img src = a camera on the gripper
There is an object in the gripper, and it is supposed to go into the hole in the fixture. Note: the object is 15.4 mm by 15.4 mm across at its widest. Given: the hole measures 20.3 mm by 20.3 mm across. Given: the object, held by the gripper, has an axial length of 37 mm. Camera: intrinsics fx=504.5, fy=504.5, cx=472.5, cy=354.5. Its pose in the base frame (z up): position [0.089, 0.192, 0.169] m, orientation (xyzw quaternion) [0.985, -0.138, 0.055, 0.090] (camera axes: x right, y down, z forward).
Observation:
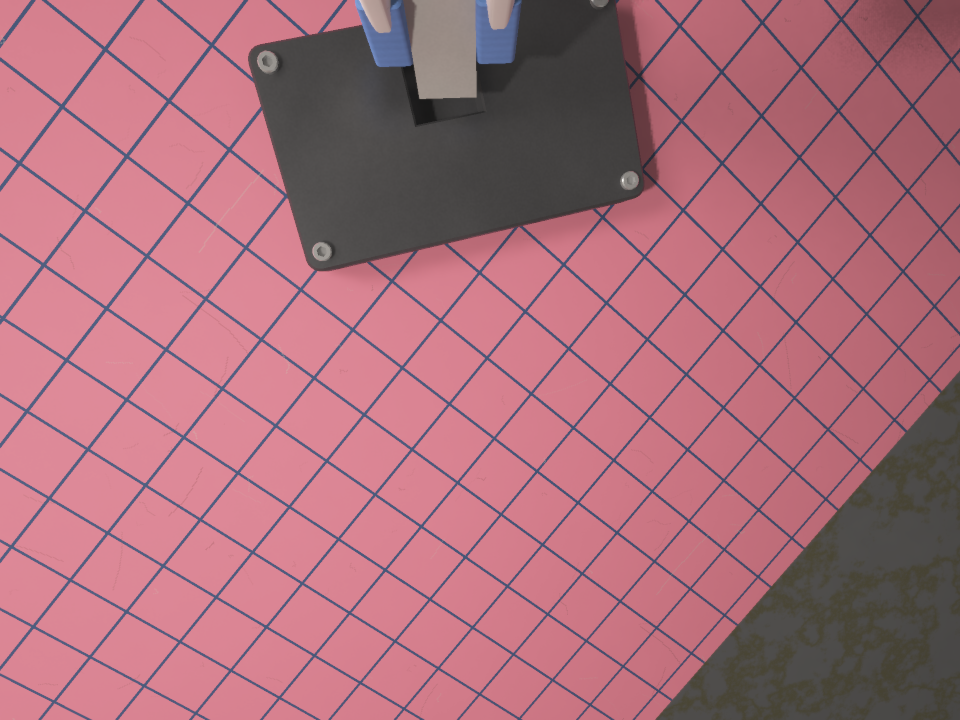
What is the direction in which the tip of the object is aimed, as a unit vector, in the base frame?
[0.03, -0.40, -0.91]

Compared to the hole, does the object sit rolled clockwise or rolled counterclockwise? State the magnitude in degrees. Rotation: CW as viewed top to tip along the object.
clockwise, 13°

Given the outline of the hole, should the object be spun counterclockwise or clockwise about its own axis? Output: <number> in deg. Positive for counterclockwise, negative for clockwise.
13

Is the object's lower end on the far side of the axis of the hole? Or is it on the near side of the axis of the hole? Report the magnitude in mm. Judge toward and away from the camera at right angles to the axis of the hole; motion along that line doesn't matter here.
near side, 0.8 mm

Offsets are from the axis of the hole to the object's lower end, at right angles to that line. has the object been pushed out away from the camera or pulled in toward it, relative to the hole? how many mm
pulled in toward the camera, 0.8 mm

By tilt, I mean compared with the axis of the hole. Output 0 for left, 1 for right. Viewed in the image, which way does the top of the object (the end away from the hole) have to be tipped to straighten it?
1

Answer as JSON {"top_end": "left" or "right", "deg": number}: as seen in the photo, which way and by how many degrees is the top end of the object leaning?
{"top_end": "left", "deg": 13}

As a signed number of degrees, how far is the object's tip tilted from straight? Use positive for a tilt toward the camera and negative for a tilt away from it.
+20°

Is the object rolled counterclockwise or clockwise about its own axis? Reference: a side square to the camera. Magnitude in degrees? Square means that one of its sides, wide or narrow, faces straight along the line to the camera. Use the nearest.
clockwise, 4°

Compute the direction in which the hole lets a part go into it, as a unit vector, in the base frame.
[0.00, 0.00, -1.00]
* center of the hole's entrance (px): (442, 80)
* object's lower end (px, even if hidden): (447, 75)
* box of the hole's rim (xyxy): [398, 35, 484, 124]
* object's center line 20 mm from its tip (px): (442, 10)
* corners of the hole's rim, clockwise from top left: (398, 49), (468, 35), (484, 110), (416, 124)
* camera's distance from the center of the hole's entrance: 16.6 cm
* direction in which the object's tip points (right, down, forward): [0.02, 0.22, 0.97]
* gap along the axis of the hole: 7.3 mm
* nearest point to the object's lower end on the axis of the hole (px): (444, 70)
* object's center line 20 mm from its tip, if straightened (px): (454, 42)
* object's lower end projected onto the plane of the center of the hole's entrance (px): (445, 84)
